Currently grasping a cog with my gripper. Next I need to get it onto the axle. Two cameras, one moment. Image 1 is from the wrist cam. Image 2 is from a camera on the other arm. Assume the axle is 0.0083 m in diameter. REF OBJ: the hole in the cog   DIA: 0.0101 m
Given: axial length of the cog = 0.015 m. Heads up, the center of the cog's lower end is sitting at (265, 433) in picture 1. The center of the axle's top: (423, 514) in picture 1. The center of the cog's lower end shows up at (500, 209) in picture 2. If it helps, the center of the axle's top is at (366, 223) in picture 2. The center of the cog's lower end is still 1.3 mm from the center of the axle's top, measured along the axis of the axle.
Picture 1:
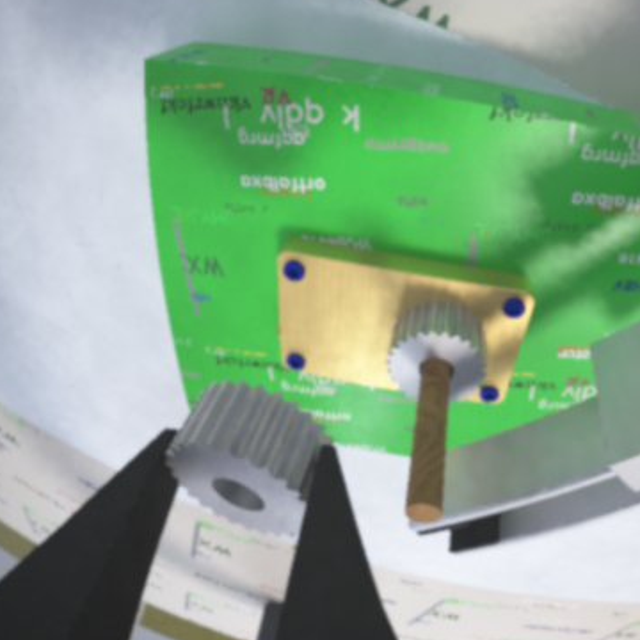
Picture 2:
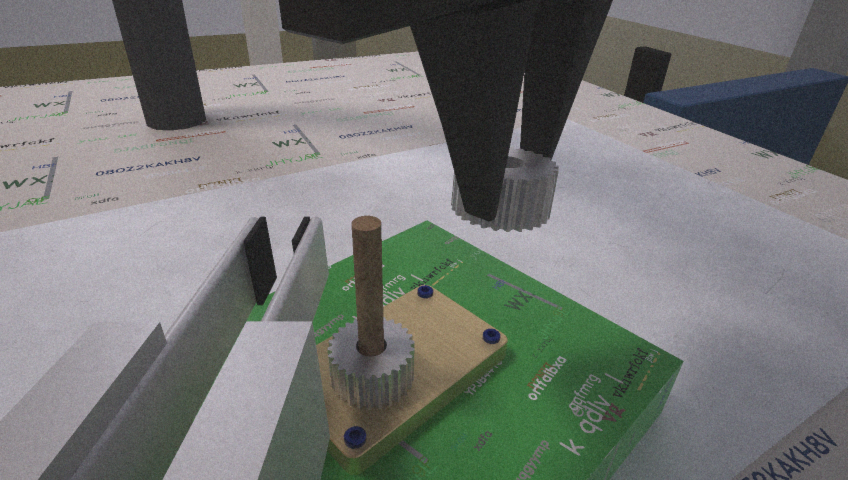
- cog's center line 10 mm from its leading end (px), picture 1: (246, 475)
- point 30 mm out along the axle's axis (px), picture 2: (362, 117)
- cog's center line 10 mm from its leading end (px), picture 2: (504, 177)
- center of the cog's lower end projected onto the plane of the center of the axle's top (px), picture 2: (499, 213)
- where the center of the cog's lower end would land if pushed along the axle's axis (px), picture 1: (267, 428)
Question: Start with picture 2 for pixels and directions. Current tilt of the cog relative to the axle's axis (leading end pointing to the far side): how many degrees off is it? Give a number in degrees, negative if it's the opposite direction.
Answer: -5
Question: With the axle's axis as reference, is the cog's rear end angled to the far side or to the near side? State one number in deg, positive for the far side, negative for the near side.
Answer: 5
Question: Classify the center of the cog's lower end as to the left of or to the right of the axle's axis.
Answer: right
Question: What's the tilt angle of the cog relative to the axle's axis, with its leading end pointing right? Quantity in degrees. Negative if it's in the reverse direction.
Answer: -1
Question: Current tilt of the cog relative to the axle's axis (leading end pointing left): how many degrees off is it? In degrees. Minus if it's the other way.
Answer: 1
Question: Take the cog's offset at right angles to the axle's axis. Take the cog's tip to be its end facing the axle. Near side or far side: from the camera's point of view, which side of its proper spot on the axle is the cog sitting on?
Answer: Far side
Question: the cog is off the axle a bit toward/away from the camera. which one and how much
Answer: away, 9 mm
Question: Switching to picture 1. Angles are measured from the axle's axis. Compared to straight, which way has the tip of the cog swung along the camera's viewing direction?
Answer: Toward the camera
